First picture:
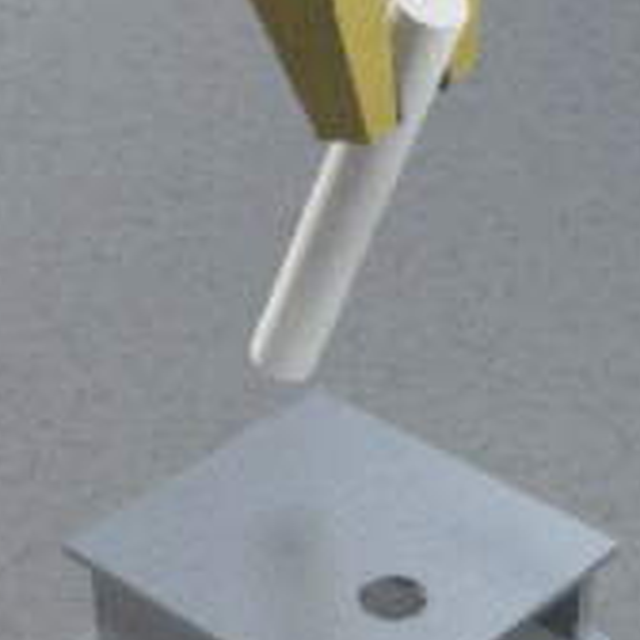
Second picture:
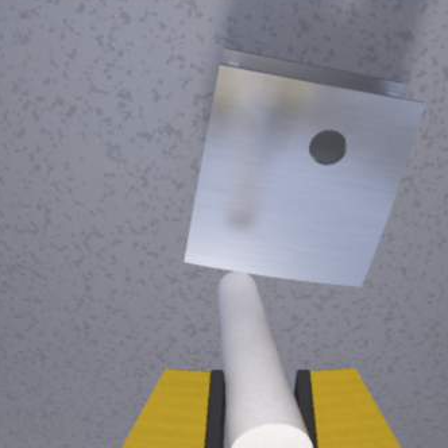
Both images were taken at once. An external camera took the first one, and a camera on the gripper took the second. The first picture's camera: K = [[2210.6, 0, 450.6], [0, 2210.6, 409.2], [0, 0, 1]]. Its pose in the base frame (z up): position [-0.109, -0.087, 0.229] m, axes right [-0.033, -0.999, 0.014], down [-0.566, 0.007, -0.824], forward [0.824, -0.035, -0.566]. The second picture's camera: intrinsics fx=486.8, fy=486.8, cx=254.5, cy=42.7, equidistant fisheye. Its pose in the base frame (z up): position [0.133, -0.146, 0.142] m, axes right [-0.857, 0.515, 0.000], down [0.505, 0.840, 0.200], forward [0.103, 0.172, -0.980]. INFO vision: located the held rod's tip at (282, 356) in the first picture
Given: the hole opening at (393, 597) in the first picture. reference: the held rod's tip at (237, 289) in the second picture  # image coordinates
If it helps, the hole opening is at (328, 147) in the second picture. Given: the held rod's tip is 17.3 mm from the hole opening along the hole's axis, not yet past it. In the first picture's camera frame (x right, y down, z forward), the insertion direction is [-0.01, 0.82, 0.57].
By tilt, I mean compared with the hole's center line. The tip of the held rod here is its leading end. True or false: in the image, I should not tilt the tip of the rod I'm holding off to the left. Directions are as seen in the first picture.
True
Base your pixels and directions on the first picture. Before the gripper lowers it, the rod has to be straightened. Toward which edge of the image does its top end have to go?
Left
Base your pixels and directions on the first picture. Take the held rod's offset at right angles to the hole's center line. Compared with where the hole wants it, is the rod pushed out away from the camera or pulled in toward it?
Pushed out
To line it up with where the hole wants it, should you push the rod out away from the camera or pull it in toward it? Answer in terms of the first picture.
Pull in
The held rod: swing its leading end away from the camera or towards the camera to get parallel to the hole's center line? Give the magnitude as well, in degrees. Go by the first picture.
Towards, 17°
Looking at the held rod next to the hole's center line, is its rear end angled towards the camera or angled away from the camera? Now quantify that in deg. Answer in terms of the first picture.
Towards, 17°
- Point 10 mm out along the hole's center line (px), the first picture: (393, 544)
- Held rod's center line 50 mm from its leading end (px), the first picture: (374, 136)
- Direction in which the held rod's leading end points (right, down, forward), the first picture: [-0.31, 0.60, 0.74]
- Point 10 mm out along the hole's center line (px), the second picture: (333, 163)
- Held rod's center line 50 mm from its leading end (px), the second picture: (253, 369)
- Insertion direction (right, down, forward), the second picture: [0.00, -0.20, 0.98]
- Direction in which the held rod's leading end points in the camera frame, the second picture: [-0.09, 0.20, 0.97]
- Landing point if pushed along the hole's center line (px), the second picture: (239, 252)
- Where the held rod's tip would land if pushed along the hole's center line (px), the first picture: (286, 445)
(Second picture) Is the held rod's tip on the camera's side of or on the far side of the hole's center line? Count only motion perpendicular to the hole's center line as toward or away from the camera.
Far side
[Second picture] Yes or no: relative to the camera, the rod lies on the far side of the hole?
Yes
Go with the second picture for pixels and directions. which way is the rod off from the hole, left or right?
left
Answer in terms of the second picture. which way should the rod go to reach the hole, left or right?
right
